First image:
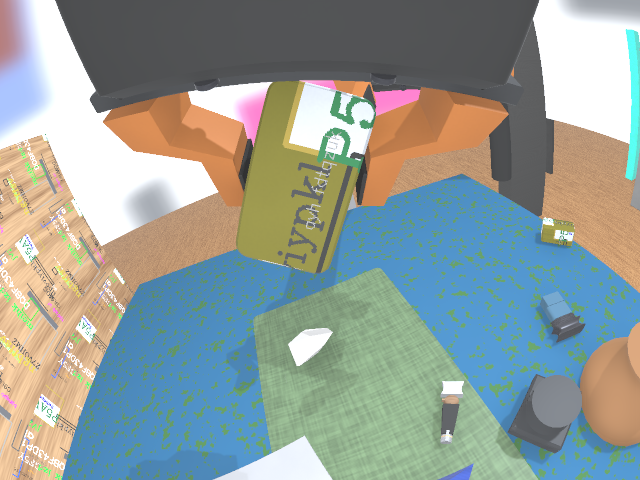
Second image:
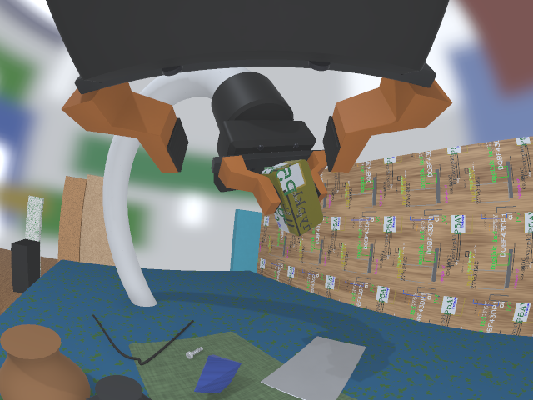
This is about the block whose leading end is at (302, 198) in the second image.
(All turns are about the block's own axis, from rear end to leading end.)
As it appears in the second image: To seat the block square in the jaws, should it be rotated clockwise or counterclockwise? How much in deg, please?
15 degrees clockwise
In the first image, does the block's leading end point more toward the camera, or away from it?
Away
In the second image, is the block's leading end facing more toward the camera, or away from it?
Toward
